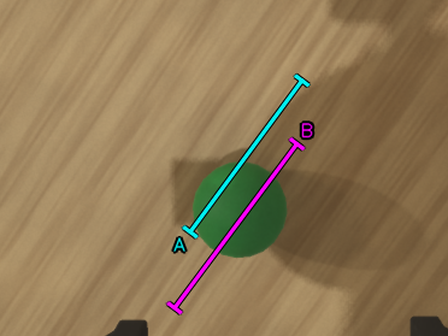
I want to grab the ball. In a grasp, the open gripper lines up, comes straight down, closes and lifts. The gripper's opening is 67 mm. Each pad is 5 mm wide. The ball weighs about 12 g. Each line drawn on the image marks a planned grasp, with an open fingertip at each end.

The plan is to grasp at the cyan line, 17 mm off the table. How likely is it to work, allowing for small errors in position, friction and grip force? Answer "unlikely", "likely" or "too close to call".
unlikely
